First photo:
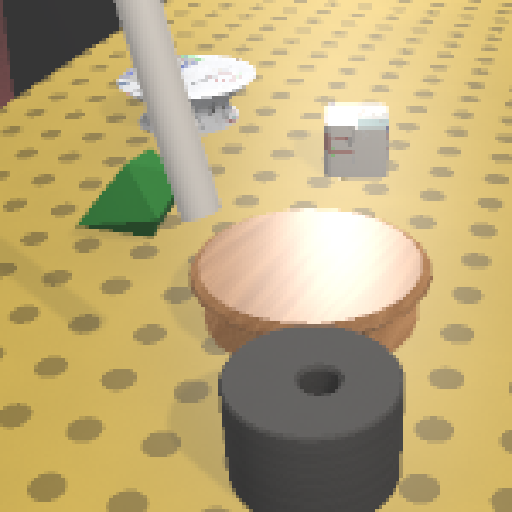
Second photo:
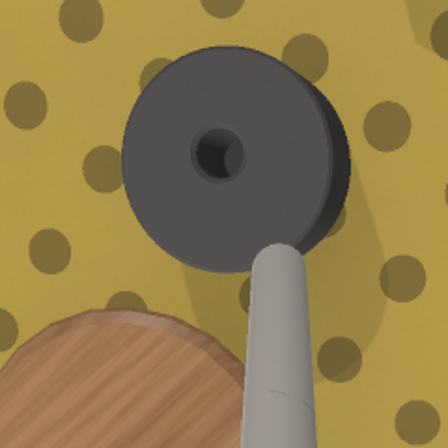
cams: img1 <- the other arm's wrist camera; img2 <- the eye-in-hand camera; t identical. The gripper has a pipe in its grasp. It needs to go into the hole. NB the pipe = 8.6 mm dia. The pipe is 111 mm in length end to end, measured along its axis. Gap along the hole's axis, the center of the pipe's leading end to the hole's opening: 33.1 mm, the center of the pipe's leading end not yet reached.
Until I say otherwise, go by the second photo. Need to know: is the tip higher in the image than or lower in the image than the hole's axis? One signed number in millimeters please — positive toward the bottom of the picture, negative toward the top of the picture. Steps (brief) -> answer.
Tip at (279, 270), hole at (218, 153)
Gap along the axis ≈ 33.1 mm
Pushed straight in, it lands at (311, 265)
Its miss has a component of 113.0 px toward the bottom of the picture
Scale that way ≈ 5.73 px/mm
Offset = 113.0 / 5.73 = 19.7 mm
So: +19.7
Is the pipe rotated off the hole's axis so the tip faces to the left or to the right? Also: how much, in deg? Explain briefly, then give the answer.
Tip at (279, 270)
50 mm back along its center line: (278, 388)
If it were straight, that would be at (204, 282)
The difference has a component of 69.7 px to the right
At about 8.0 px/mm, that's 69.7 / 8.0 = 8.7 mm
Its rear end leans asin(8.7 / 50) = 10° that way, so its tip points to the left
So: Left, 10°
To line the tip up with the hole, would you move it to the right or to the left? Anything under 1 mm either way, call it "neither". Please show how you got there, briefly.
Tip at (279, 270), hole at (218, 153)
Gap along the axis ≈ 33.1 mm
Pushed straight in, it lands at (311, 265)
Its miss has a component of 92.9 px to the right
Scale that way ≈ 5.41 px/mm
Offset = 92.9 / 5.41 = 17.2 mm
So: Left
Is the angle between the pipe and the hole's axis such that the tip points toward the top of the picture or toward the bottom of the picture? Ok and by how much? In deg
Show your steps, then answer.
Tip at (279, 270)
50 mm back along its center line: (278, 388)
If it were straight, that would be at (204, 282)
The difference has a component of 106.2 px toward the bottom of the picture
At about 8.3 px/mm, that's 106.2 / 8.3 = 12.8 mm
Its rear end leans asin(12.8 / 50) = 15° that way, so its tip points toward the top of the picture
So: Up, 15°
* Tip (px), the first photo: (201, 212)
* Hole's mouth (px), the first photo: (319, 379)
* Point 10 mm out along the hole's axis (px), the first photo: (318, 340)
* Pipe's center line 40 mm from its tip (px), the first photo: (143, 20)
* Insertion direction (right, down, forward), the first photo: [-0.09, 0.81, 0.57]
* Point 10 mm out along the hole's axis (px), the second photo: (205, 149)
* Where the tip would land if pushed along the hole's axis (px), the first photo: (212, 347)
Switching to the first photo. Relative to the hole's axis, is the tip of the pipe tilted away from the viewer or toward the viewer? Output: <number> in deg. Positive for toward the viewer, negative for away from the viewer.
+11
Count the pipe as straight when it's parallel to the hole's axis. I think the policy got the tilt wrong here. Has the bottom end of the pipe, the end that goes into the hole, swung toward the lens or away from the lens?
toward
